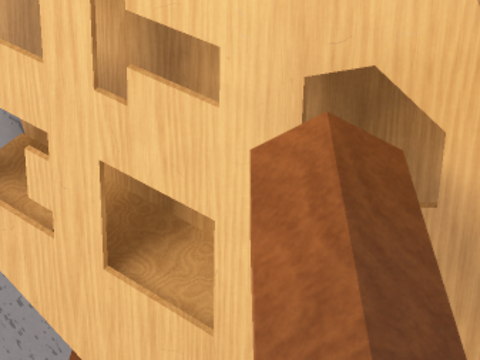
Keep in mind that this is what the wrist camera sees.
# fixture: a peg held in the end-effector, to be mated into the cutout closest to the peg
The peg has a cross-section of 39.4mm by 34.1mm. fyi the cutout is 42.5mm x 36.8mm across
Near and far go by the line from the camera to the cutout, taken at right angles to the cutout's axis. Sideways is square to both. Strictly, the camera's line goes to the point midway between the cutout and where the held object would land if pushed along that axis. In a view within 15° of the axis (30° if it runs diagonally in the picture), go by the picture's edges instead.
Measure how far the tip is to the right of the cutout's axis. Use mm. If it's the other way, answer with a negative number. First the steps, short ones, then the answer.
Tip at [325, 187], cutout at [368, 140]
Gap along the axis ≈ 20.1 mm
Pushed straight in, it lands at [364, 140]
Its miss has a component of 3.2 px to the left
Scale that way ≈ 4.37 px/mm
Offset = 3.2 / 4.37 = 0.7 mm
=> -0.7
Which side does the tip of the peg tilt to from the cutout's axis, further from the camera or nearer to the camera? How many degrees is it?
20° further
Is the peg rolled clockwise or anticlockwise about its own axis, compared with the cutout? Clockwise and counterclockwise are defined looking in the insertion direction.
Anticlockwise
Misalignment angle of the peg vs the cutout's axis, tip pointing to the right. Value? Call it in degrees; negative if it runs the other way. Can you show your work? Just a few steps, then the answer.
Tip at [325, 187]
30 mm back along its center line: [340, 288]
If it were straight, that would be at [254, 274]
The difference has a component of 75.9 px to the right
At about 5.49 px/mm, that's 75.9 / 5.49 = 13.8 mm
Its tail end leans asin(13.8 / 30) = 27° that way, so its tip points to the left
=> -27
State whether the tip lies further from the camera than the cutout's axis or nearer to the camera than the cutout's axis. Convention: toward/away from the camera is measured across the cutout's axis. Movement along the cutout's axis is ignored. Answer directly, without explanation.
Further
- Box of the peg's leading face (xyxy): [249, 116, 402, 256]
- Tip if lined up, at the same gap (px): [329, 187]
